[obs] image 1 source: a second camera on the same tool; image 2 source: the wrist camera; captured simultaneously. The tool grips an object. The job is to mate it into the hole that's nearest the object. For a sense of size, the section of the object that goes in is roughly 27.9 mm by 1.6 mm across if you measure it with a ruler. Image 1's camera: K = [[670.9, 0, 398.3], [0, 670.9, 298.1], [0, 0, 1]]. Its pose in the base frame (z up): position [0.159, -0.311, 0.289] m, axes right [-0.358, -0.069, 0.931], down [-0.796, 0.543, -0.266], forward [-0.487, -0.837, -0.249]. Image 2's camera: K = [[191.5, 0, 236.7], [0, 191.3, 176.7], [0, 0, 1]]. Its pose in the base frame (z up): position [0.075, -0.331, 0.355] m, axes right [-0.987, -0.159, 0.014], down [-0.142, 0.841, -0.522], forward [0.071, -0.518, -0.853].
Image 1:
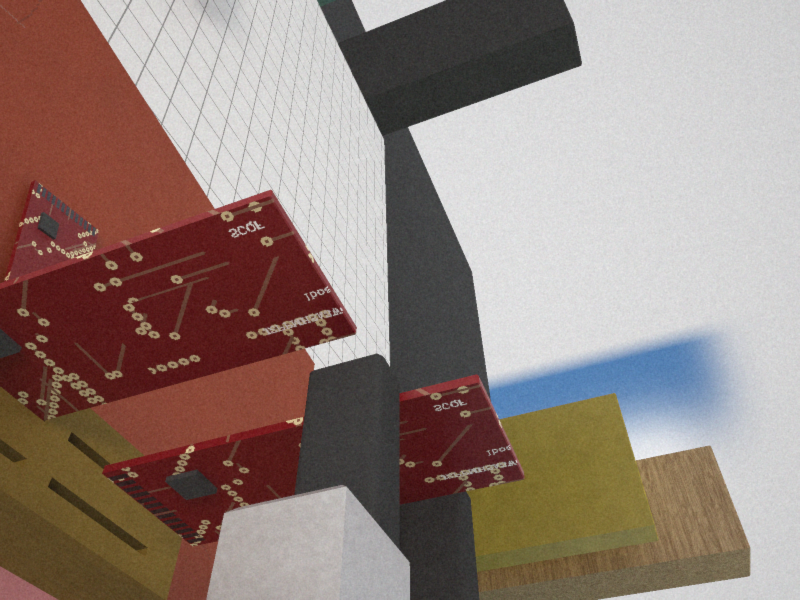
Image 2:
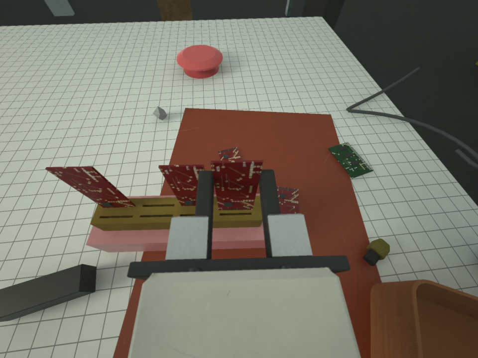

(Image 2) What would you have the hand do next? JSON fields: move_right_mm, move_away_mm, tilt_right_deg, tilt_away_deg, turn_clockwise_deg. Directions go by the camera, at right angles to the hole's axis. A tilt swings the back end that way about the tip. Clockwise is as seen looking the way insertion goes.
{"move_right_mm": 0.0, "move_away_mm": 0.0, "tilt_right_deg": 0, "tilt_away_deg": 0, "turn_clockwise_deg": 0}
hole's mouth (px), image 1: (101, 519)
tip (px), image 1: (150, 508)
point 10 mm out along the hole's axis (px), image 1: (146, 509)
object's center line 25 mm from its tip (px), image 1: (270, 482)
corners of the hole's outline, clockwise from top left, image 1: (52, 477), (148, 547), (145, 557), (47, 487)
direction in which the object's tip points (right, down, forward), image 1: [-0.93, 0.26, 0.25]
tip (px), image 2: (235, 209)
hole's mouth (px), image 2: (235, 214)
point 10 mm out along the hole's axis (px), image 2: (235, 209)
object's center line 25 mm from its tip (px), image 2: (236, 196)
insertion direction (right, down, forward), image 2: [-0.01, 0.52, 0.85]
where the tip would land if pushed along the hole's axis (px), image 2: (235, 214)
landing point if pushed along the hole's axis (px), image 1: (101, 519)
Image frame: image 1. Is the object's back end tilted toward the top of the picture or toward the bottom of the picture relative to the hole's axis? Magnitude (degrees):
0.1° down
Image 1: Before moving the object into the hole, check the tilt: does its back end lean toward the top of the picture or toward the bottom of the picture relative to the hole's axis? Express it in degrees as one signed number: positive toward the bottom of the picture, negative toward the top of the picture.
0.1
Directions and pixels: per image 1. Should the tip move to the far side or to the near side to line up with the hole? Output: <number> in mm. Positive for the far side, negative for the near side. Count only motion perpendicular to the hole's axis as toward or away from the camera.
0.0
